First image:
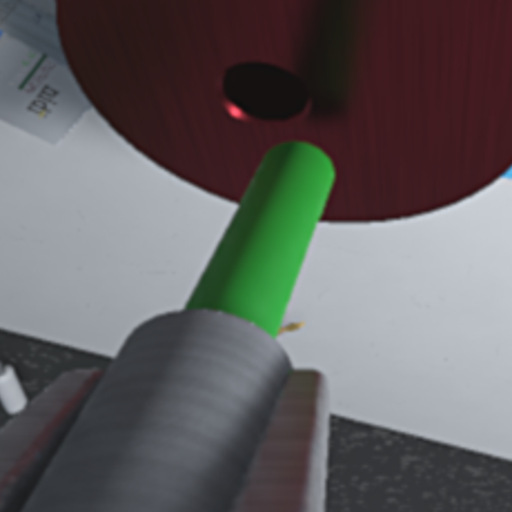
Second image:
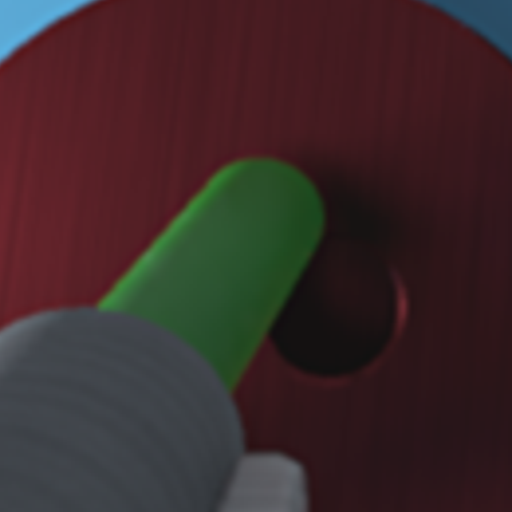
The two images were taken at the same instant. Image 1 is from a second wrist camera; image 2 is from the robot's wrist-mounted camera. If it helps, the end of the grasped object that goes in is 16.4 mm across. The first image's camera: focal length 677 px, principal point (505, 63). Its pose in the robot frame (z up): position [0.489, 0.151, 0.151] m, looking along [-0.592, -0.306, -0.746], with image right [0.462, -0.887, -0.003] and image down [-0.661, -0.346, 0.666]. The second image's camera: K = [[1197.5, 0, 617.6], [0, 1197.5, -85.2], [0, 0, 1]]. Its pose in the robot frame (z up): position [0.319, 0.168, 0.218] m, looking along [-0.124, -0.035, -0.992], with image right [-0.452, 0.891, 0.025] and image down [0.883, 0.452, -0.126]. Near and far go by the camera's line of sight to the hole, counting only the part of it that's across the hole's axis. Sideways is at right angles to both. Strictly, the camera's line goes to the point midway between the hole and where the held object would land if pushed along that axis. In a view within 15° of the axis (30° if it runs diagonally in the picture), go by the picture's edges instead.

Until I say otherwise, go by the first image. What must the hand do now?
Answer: Swing the grasped object's back end 5.4° right and 14.2° away from the camera, pivoting on its tip. Shift the grasped object 12 mm left and 10 mm towards the camera. Then guide it straight in.

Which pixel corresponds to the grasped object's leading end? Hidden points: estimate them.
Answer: (298, 169)

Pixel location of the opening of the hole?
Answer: (264, 95)

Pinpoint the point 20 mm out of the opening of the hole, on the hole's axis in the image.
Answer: (238, 163)

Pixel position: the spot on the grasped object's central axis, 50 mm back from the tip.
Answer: (220, 345)

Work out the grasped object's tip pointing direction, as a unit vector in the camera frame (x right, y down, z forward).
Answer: [-0.01, -0.45, 0.89]

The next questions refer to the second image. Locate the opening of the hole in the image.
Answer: (330, 309)

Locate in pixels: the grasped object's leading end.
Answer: (263, 214)

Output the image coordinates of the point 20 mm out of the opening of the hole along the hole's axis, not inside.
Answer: (296, 341)

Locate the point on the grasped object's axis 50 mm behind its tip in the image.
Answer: (115, 418)

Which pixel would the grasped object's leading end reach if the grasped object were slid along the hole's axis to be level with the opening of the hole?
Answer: (281, 206)

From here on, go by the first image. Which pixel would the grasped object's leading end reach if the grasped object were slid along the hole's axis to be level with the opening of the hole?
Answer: (308, 138)
